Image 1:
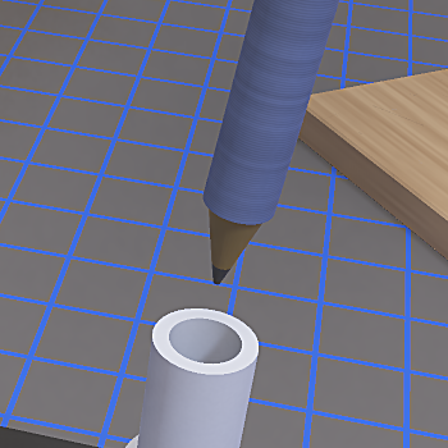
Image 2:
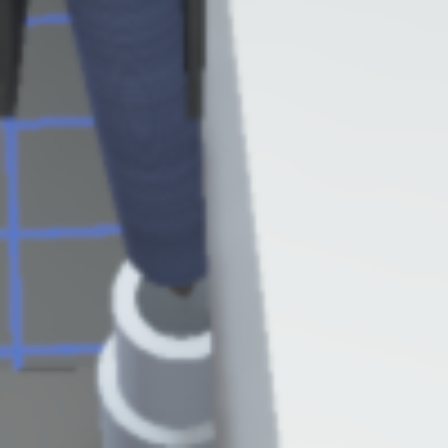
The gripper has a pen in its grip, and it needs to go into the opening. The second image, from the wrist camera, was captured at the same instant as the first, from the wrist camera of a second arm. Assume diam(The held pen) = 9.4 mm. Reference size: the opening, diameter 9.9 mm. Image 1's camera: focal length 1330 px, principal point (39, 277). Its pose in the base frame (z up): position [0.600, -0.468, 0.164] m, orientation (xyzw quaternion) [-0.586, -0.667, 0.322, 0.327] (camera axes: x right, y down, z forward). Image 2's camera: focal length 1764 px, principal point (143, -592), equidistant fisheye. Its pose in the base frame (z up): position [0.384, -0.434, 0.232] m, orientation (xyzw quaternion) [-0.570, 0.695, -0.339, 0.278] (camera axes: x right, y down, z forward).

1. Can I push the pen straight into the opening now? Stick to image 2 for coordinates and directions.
Not yet. Swing the pen's upper end 5° right, pivoting on its lower end. Move the pen 2.8 mm farther from the camera. Then guide it straight in.
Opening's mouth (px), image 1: (205, 340)
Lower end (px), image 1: (216, 282)
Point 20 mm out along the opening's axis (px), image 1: (226, 215)
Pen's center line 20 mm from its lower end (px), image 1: (252, 154)
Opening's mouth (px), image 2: (181, 297)
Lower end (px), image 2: (184, 293)
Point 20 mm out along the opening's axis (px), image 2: (185, 218)
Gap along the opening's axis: 7.7 mm
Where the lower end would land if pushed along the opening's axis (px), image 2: (182, 321)
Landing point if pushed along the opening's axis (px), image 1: (208, 328)
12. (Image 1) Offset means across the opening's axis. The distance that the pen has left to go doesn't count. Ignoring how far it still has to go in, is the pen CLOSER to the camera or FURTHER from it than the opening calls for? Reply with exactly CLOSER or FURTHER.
FURTHER
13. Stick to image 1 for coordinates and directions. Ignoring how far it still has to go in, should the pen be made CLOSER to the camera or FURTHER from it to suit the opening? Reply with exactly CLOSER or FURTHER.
CLOSER
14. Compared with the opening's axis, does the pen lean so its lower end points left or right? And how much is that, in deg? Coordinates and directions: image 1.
5° left
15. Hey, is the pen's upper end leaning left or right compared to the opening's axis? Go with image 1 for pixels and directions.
Right
